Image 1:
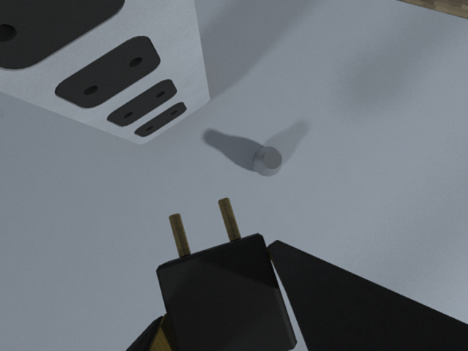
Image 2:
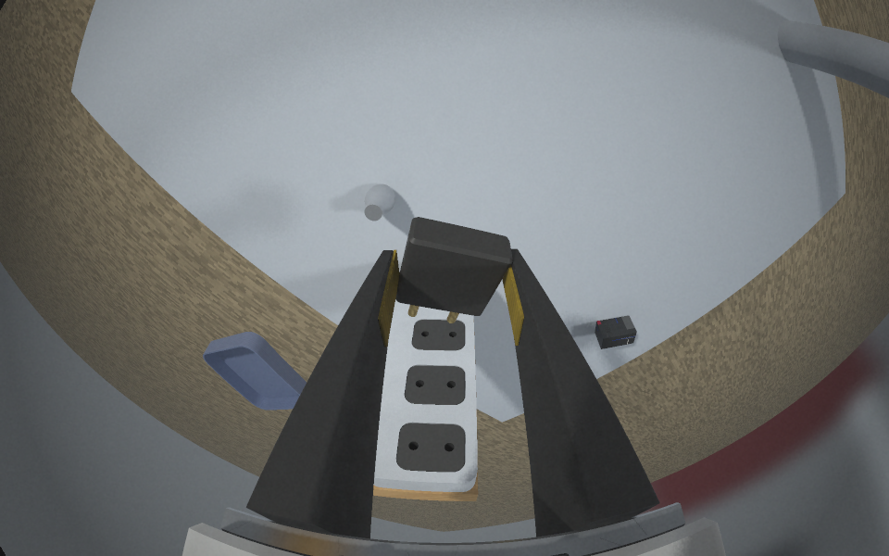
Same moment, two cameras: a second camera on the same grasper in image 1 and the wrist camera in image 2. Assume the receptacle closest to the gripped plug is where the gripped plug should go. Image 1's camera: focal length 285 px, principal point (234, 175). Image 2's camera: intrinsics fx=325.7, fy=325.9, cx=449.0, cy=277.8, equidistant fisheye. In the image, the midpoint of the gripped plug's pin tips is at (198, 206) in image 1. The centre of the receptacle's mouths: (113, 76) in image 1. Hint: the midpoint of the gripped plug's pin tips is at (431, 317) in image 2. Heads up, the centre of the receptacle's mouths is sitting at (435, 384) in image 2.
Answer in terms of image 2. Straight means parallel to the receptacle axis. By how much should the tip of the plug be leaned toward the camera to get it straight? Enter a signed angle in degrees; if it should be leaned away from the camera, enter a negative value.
12.6°

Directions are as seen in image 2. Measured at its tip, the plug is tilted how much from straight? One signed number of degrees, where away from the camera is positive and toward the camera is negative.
+12.6°

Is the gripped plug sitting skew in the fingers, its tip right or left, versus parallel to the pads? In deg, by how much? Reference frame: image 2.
left, 15.5°

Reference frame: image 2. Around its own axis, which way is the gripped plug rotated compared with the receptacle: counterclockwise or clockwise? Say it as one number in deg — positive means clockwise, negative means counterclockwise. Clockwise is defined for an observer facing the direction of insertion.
-1.9

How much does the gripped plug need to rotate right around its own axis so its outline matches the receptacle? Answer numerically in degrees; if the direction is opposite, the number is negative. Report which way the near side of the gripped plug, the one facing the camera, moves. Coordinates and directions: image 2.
-1.9

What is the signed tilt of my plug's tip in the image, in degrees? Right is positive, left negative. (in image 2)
-14.5°

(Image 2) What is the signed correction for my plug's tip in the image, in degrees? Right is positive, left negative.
14.5°

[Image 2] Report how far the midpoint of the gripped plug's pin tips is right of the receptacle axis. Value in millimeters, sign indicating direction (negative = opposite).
0.6
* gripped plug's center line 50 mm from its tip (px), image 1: (239, 348)
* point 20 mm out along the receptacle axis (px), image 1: (144, 122)
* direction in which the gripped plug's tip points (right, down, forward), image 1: [-0.30, -0.94, 0.17]
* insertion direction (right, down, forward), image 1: [-0.55, -0.84, -0.02]
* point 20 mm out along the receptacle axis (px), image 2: (433, 364)
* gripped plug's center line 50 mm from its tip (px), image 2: (461, 242)
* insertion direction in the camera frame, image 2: [0.01, 0.79, 0.61]
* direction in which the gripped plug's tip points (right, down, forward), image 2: [-0.26, 0.63, 0.73]
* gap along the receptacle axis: 56.3 mm
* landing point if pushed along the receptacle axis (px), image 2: (436, 382)
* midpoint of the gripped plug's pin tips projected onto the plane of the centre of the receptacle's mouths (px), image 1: (113, 77)
